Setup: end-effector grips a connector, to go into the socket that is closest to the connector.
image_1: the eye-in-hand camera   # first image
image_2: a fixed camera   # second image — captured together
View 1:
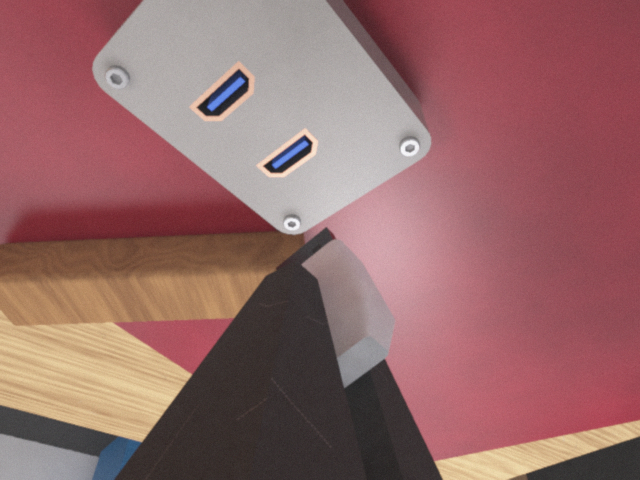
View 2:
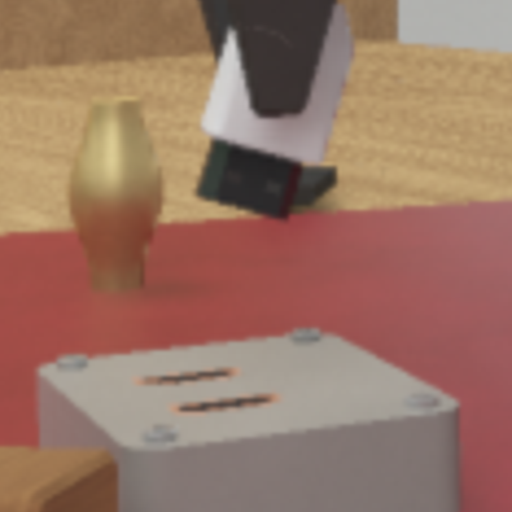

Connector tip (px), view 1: (307, 253)
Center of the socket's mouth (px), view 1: (289, 156)
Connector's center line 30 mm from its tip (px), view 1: (347, 353)
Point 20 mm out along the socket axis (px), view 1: (285, 209)
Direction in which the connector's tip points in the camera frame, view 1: [-0.24, -0.51, 0.82]
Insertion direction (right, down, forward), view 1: [0.00, -0.70, 0.71]
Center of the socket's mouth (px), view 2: (227, 404)
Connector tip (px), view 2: (241, 210)
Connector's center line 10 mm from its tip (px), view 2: (262, 142)
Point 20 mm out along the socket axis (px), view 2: (225, 267)
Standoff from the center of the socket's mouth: 29.1 mm
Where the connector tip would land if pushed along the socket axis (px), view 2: (244, 412)
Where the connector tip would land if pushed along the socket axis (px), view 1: (309, 171)
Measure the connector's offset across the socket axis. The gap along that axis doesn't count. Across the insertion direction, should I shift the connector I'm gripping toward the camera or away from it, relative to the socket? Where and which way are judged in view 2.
I should shift it away from the camera.
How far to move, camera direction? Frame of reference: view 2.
6.0 mm away from the camera.
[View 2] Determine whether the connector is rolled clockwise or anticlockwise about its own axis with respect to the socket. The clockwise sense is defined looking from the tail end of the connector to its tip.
Clockwise
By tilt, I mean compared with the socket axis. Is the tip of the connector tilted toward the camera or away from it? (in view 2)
toward
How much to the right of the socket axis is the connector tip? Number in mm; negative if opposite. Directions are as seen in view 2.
+2.5
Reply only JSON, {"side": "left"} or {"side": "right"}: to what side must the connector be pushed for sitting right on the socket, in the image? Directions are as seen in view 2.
{"side": "left"}
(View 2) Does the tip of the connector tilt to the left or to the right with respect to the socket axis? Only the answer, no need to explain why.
Left
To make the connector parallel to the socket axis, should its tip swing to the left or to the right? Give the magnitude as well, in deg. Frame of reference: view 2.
Right, 18°
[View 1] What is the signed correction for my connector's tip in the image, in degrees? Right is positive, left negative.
13°
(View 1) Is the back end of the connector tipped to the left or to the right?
right
